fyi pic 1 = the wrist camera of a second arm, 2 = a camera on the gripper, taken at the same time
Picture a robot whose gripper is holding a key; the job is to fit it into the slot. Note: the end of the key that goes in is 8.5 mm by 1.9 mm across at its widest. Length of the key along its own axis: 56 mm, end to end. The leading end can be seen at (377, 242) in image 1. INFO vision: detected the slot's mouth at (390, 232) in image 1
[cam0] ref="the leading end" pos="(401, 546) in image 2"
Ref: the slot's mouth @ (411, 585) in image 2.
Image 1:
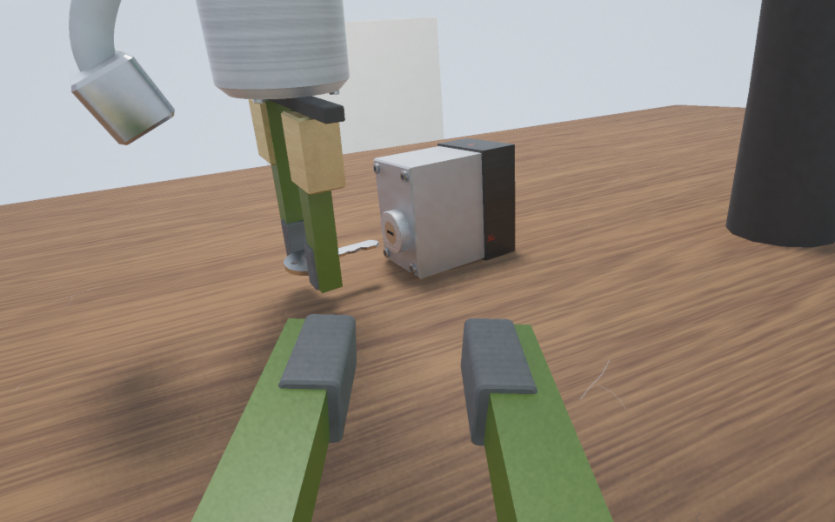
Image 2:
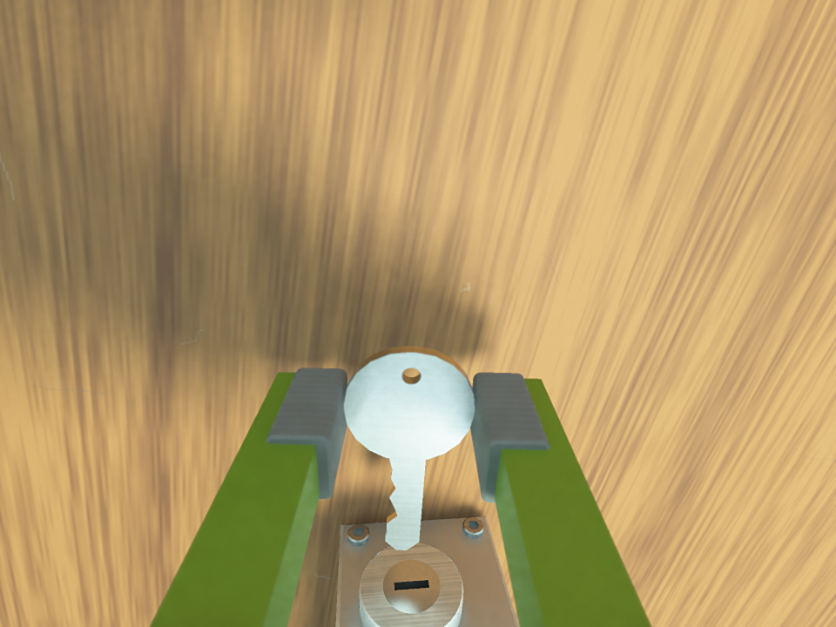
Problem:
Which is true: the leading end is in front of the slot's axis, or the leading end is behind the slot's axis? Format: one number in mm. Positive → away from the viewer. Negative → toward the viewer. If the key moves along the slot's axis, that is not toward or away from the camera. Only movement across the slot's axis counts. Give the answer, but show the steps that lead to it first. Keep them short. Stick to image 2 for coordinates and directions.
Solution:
Image 2: leading end at (401, 546), slot at (411, 585)
Image 1: leading end at (377, 242), slot at (390, 232)
Let g be the gap along the axis, d the offset away from image 2's camera, and s the offset to the right in image 2
s ≈ -3.1 mm
In image 2 it looks 8.1 mm out along the axis: 0.58 g + 0.81 d + 0.02 s = 8.1
In image 1 it looks 9.0 mm out along the axis: 0.91 g + 0.2 d + 0.37 s = 9.0
Solving: g = 10.6 mm, d = 2.5 mm
Final answer: 2.5
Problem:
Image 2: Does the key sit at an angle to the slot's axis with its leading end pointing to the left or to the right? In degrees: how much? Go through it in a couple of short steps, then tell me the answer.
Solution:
Leading end at (401, 546)
50 mm back along its center line: (411, 374)
If it were straight, that would be at (407, 374)
The difference has a component of 3.9 px to the right
At about 4.88 px/mm, that's 3.9 / 4.88 = 0.8 mm
Its rear end leans asin(0.8 / 50) = 1° that way, so its leading end points to the left
Final answer: left, 1 degree
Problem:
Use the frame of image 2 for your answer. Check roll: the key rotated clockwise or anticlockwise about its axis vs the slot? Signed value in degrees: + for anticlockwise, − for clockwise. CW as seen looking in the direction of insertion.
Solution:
-6
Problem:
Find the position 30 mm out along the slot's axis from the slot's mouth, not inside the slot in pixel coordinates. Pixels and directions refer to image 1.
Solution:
(345, 245)
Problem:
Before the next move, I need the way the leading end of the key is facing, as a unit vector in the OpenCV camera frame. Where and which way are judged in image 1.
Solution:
[0.86, -0.26, 0.44]
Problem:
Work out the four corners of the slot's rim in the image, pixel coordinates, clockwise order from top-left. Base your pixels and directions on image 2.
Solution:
(394, 582), (428, 580), (429, 587), (394, 590)
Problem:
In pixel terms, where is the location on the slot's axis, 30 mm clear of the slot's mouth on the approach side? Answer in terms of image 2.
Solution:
(416, 496)
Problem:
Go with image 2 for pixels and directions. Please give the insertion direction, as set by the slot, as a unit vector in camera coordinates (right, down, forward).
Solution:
[-0.04, 0.91, 0.41]
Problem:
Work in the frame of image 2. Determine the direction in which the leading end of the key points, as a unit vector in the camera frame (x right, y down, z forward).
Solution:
[-0.06, 0.91, 0.41]
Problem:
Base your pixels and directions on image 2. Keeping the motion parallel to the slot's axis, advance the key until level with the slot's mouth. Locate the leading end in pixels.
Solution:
(400, 575)
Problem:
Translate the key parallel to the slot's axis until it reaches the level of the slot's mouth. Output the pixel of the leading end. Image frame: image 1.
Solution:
(393, 238)
